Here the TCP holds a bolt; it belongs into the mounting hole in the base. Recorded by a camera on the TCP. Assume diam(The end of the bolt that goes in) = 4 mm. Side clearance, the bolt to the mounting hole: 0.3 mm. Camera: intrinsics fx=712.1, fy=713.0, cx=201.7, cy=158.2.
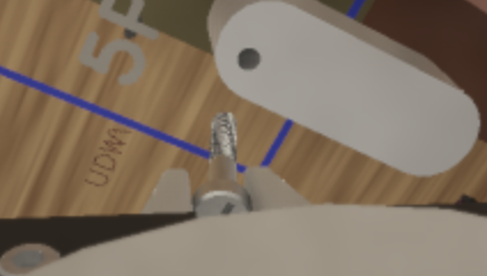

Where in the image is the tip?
[224, 122]
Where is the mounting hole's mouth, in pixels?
[249, 59]
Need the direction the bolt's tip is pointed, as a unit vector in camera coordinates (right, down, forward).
[0.04, -0.43, 0.90]
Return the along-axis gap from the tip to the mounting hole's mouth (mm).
27
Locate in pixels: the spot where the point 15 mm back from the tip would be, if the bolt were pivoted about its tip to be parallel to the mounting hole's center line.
[233, 166]
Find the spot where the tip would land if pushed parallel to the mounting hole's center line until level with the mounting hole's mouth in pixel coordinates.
[211, 65]
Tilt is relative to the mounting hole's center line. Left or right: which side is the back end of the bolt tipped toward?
Left
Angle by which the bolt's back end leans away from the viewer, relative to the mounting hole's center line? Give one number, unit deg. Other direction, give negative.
-3
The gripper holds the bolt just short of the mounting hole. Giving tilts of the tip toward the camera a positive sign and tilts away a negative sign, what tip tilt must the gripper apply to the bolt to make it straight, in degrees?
+3°
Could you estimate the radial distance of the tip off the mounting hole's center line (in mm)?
7
